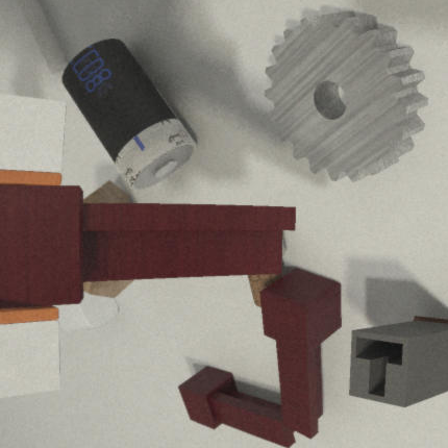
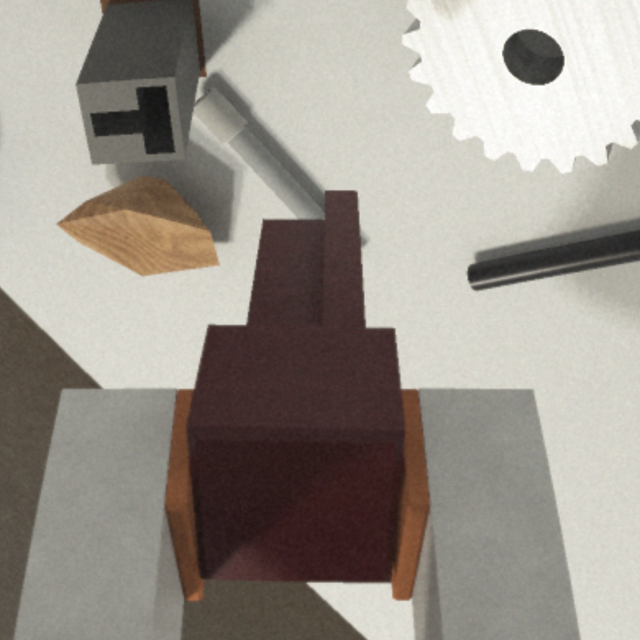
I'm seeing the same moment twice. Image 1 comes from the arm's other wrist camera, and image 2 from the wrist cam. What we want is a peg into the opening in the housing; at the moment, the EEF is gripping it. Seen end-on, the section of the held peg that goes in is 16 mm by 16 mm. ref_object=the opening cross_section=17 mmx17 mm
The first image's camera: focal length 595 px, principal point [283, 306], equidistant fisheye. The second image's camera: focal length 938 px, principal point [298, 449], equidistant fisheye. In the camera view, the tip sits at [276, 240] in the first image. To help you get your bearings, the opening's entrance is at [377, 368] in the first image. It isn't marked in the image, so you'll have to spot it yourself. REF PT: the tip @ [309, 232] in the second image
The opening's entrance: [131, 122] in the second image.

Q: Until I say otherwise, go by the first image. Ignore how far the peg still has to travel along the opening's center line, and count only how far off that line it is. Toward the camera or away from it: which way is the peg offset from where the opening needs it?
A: Toward
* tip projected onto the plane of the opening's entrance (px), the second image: [308, 106]
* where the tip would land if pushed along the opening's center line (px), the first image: [376, 243]
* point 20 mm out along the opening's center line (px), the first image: [336, 378]
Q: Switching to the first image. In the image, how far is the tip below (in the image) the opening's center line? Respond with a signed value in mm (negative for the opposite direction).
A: -37.1
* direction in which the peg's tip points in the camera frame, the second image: [0.03, -0.62, 0.79]
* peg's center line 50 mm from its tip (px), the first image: [71, 242]
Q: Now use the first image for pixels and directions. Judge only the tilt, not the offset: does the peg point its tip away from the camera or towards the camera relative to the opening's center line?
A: towards
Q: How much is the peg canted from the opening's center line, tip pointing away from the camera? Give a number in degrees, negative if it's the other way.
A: -13.9
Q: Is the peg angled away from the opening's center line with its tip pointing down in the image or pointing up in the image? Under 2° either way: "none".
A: none
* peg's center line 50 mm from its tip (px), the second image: [301, 397]
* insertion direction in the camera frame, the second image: [0.00, -0.79, 0.62]
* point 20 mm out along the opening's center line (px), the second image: [117, 176]
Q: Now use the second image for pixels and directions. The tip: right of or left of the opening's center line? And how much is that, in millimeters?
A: right, 36.2 mm
